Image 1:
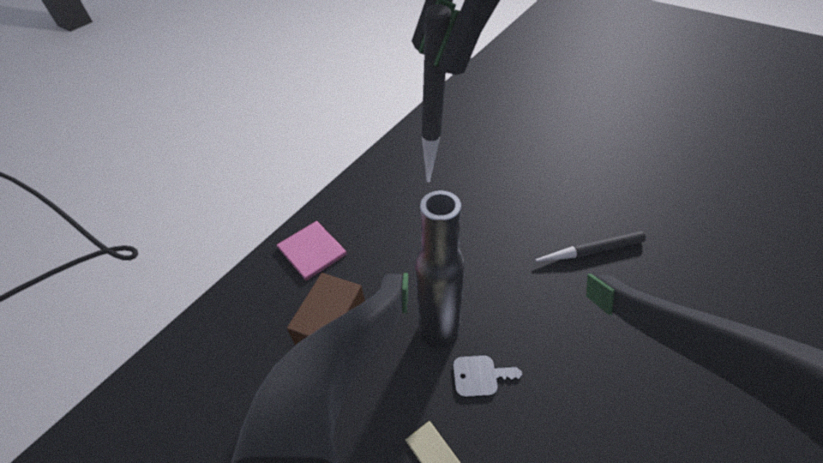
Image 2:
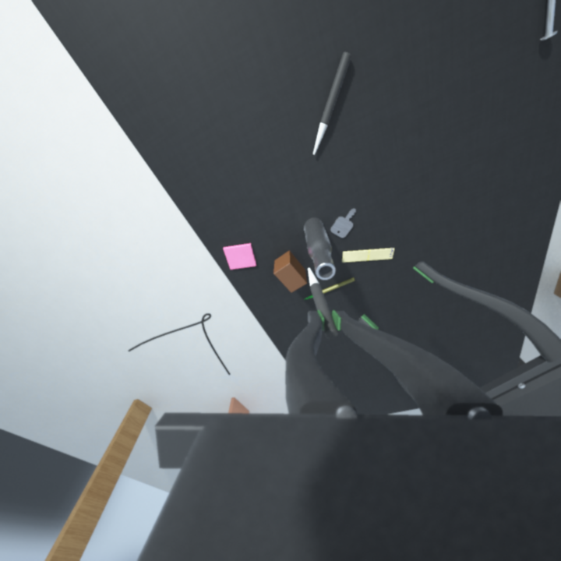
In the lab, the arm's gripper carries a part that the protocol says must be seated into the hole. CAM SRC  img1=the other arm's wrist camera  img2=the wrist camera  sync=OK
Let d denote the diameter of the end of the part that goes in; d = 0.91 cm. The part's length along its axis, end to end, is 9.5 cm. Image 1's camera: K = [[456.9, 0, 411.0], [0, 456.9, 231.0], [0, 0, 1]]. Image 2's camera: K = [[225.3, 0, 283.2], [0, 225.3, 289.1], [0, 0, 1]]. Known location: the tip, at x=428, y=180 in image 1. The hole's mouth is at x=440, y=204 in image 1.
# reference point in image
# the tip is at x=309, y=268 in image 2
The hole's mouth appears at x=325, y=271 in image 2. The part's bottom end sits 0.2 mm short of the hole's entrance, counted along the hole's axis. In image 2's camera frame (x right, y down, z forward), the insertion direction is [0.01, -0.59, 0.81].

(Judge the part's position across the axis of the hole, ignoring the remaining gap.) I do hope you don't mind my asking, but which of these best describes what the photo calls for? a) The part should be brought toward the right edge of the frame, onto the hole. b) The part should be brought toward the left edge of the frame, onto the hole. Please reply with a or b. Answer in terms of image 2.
a
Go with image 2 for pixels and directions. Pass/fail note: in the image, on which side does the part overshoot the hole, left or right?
Left
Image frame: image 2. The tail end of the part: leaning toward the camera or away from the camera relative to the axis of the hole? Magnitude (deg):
Away, 1.5°
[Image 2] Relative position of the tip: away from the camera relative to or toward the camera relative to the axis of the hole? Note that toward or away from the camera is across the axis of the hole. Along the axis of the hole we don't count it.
Toward
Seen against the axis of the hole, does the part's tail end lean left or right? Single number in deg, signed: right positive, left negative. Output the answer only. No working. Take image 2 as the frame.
5.3
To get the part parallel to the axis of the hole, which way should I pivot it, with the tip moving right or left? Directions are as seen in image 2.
Right
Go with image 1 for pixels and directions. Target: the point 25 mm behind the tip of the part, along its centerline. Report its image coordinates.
x=430, y=146
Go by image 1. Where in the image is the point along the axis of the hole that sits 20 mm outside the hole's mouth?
x=440, y=175
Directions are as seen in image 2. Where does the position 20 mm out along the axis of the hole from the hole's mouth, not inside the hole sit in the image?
x=328, y=282
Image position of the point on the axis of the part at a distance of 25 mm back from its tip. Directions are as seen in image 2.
x=313, y=281
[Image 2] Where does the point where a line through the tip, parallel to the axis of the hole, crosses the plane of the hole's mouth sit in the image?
x=309, y=268
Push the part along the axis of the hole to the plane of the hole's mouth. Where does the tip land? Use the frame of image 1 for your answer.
x=428, y=181
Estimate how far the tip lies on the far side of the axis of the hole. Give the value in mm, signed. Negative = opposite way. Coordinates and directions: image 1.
17.7
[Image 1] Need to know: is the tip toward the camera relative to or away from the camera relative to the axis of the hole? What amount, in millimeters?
Away, 17.7 mm
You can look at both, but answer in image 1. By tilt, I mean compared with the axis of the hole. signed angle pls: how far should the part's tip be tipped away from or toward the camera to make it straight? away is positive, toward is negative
-4.6°
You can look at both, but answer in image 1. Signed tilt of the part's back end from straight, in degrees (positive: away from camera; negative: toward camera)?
-4.6°
